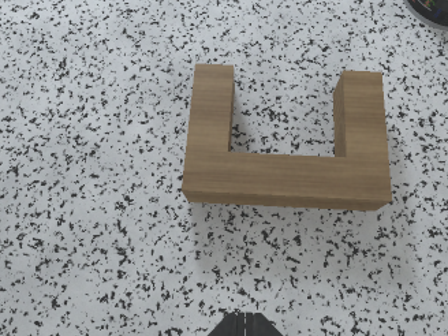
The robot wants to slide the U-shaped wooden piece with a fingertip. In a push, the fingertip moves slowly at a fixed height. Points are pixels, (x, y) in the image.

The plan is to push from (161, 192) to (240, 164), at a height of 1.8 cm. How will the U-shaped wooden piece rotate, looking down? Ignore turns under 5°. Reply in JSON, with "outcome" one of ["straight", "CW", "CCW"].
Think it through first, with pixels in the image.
In the image, it goes mostly right.
The center of mass is at (284, 149).
The push's line passes through the center of mass.
Pushing right, through the center of mass, slides it with almost no turn.
Answer: {"outcome": "straight"}
